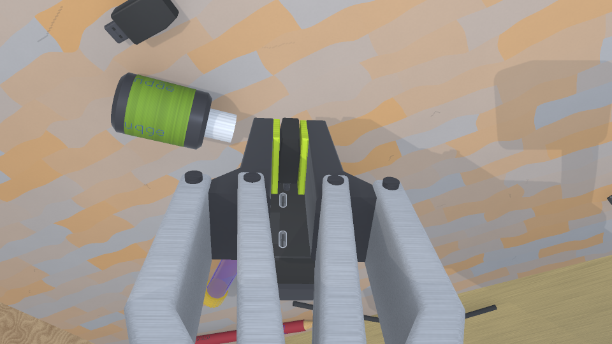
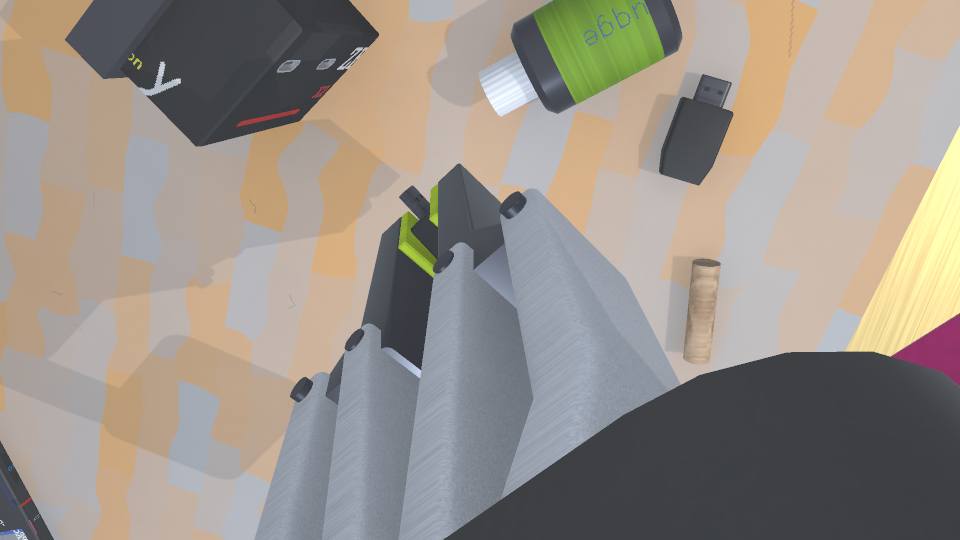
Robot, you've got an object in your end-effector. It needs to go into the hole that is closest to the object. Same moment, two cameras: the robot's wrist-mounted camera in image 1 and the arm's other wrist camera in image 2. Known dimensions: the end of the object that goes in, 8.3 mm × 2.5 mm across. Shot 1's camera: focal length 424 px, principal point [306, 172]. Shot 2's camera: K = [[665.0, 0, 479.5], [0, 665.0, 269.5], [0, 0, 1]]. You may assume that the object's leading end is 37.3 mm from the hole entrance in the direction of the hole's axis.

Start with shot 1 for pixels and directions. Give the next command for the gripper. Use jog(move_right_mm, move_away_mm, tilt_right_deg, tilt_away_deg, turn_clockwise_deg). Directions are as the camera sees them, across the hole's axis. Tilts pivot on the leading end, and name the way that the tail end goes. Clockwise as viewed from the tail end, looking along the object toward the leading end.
jog(0.1, -0.1, 0, 0, 0)
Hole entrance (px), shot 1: [282, 239]
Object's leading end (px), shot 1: [286, 183]
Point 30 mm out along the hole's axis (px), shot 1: [285, 195]
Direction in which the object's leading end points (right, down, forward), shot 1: [-0.08, 0.70, 0.71]
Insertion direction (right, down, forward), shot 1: [-0.08, 0.70, 0.71]
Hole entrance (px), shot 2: [288, 66]
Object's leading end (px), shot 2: [405, 190]
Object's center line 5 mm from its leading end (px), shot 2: [420, 206]
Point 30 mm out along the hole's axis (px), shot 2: [383, 167]
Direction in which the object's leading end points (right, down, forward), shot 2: [-0.67, -0.73, -0.14]
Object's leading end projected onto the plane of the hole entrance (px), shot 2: [289, 65]
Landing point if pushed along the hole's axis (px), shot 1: [282, 238]
